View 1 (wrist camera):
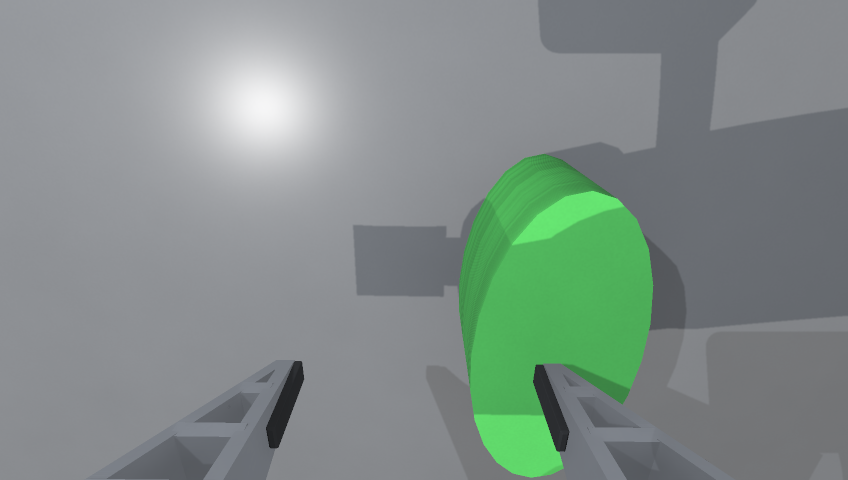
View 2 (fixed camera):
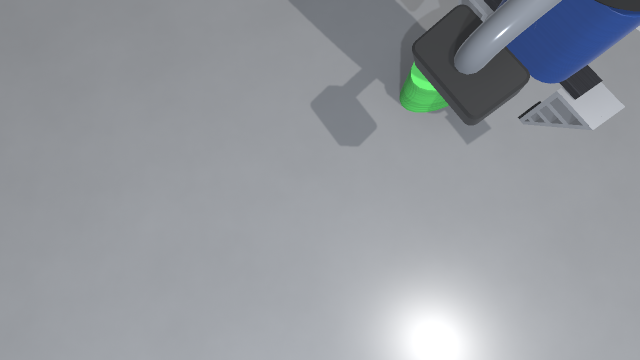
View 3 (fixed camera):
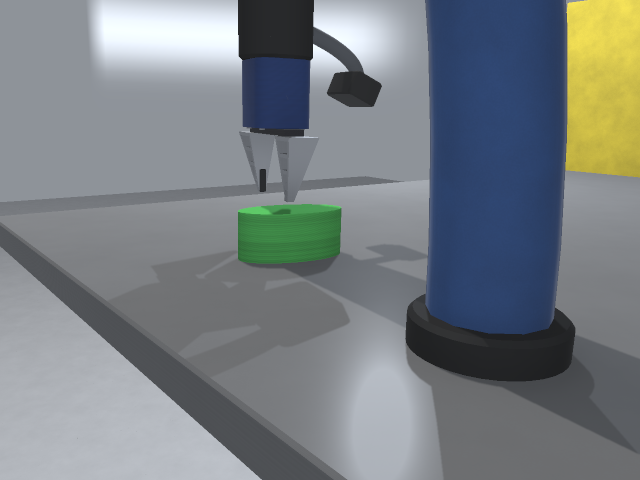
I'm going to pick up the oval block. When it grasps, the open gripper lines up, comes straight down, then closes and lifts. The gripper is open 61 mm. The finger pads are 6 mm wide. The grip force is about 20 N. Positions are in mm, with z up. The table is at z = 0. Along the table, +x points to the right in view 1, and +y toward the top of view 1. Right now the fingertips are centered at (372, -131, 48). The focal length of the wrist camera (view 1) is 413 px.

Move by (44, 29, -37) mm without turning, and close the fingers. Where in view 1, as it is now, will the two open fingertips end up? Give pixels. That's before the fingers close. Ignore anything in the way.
(461, 217) and (651, 220)

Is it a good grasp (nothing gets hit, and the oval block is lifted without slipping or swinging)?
Yes

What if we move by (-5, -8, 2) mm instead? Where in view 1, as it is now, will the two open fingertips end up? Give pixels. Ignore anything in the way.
(288, 397) and (515, 400)

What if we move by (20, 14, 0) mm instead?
(378, 325) and (620, 328)
